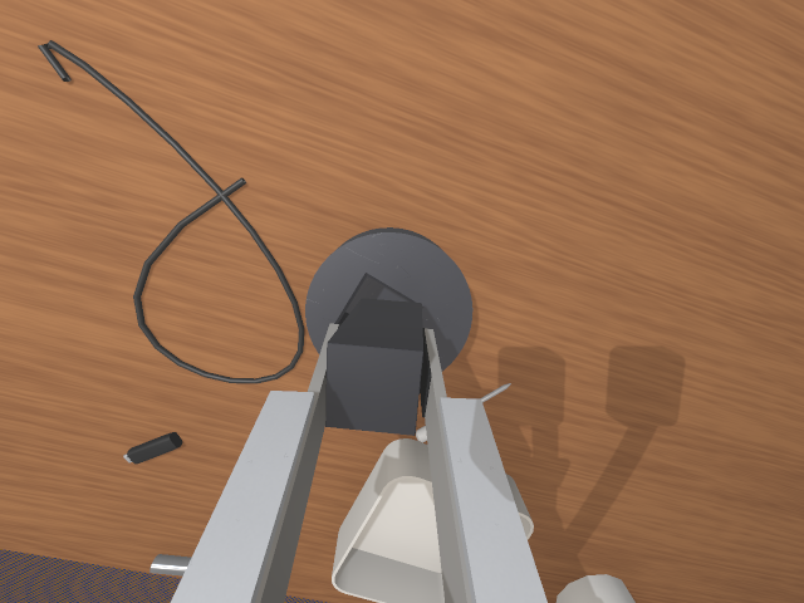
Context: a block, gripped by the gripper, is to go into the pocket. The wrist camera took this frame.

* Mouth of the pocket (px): (377, 317)
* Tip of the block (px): (389, 328)
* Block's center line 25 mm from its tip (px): (385, 344)
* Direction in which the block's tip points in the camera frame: [0.05, -0.24, 0.97]
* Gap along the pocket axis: 8.1 mm
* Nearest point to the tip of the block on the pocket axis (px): (377, 322)
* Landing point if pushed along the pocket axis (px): (389, 323)
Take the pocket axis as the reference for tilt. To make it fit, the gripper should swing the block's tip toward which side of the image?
Left
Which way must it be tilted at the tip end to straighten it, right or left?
left
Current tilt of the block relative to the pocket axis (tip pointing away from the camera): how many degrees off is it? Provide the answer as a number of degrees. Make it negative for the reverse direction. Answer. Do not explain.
3.7
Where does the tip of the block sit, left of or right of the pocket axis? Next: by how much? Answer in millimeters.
7.6 mm right
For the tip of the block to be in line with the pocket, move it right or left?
Left
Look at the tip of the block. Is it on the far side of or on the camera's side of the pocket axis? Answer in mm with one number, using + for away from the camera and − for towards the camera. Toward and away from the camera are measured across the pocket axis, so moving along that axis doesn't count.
4.0
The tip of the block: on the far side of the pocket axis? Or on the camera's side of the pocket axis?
Far side
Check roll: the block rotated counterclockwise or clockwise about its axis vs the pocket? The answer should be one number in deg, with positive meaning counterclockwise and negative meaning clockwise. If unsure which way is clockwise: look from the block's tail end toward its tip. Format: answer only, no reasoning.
28.0
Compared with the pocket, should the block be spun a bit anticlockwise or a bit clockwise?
clockwise
